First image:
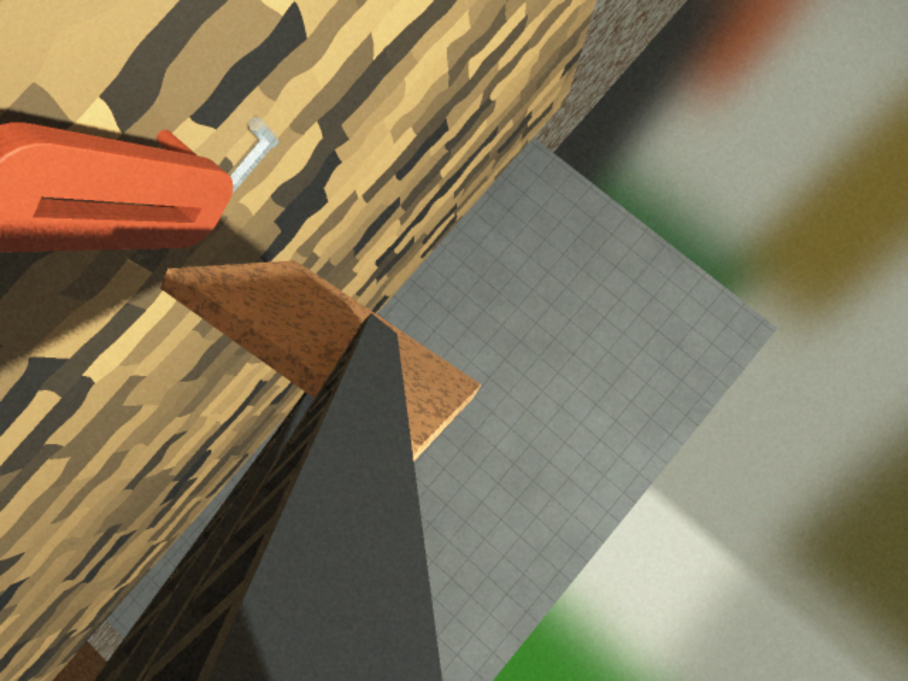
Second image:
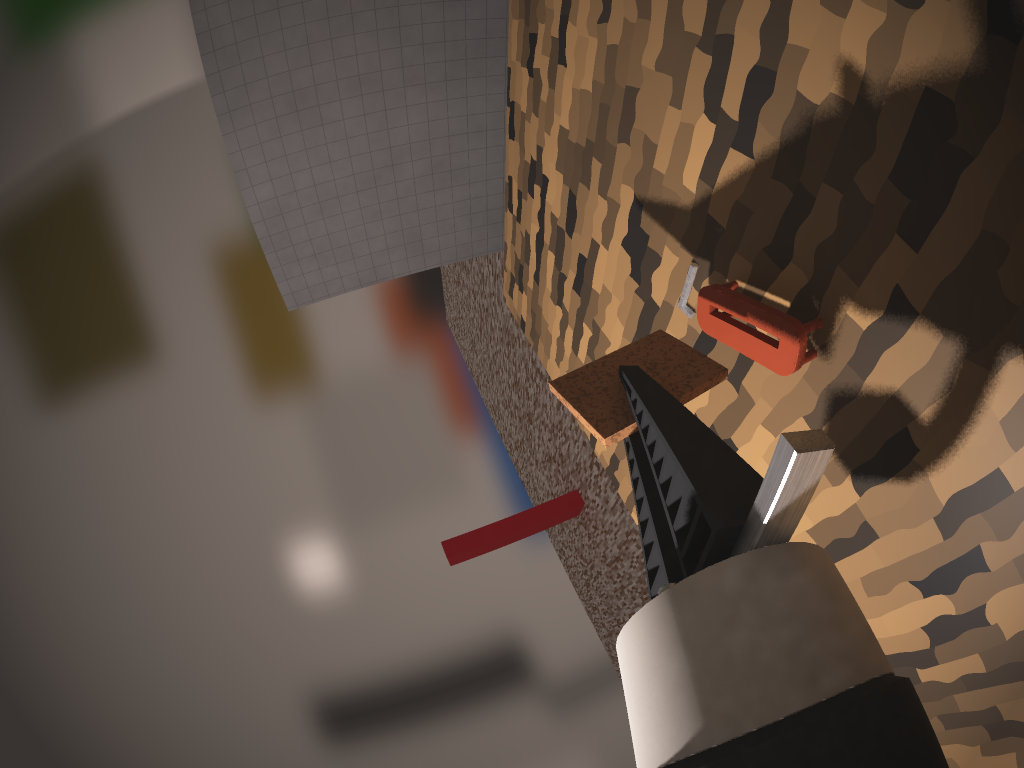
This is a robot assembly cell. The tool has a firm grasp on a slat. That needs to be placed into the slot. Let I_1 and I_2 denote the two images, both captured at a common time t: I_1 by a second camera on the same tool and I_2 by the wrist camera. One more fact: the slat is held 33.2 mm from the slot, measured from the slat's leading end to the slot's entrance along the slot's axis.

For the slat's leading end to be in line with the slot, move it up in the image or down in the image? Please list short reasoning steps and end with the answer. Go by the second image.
Leading end at (692, 351), slot at (742, 325)
Gap along the axis ≈ 33.2 mm
Pushed straight in, it lands at (737, 334)
Its miss has a component of 7.0 px down in the image
Scale that way ≈ 1.95 px/mm
Offset = 7.0 / 1.95 = 3.6 mm
Answer: Up
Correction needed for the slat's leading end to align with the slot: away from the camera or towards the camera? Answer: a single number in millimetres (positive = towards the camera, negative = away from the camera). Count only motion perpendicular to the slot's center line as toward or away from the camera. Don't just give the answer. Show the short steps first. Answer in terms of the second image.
The second image: leading end at (692, 351), slot at (742, 325)
The first image: leading end at (237, 271), slot at (130, 212)
Let g be the gap along the axis, d the offset away from the second image's camera, and s the offset downward in the second image
s ≈ 3.6 mm
In the second image it looks 27.3 mm out along the axis: 0.7 g + 0.72 d - 0.01 s = 27.3
In the first image it looks -6.8 mm across the axis (down is positive): -0.92 d - 0.38 s = -6.8
Solving: g = 33.0 mm, d = 5.9 mm
Answer: 5.9
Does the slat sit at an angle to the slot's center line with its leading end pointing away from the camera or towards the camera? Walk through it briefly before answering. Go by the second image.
Leading end at (692, 351)
50 mm back along its center line: (607, 395)
If it were straight, that would be at (606, 383)
The difference has a component of 3.7 px away from the camera
At about 1.02 px/mm, that's 3.7 / 1.02 = 3.6 mm
Its rear end leans asin(3.6 / 50) = 4° that way, so its leading end points towards the camera
Answer: Towards
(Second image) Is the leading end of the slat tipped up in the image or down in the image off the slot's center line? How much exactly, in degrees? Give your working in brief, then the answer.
Leading end at (692, 351)
50 mm back along its center line: (607, 395)
If it were straight, that would be at (606, 383)
The difference has a component of 12.3 px down in the image
At about 2.31 px/mm, that's 12.3 / 2.31 = 5.3 mm
Its rear end leans asin(5.3 / 50) = 6° that way, so its leading end points up in the image
Answer: 6° up
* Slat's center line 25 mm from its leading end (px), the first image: (313, 324)
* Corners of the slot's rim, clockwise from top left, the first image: (41, 196), (202, 208), (194, 222), (32, 217)
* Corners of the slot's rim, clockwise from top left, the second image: (709, 304), (779, 338), (778, 349), (709, 313)
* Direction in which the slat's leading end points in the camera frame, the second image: [0.89, -0.41, 0.19]
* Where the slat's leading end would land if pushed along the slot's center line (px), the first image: (148, 192)
